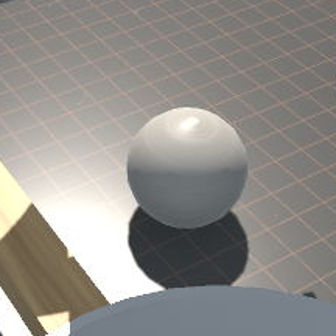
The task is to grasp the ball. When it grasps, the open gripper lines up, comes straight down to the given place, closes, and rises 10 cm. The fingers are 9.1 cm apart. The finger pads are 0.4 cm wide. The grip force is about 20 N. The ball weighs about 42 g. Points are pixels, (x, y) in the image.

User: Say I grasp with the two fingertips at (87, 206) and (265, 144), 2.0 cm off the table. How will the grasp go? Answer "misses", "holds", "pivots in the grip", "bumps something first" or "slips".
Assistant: holds
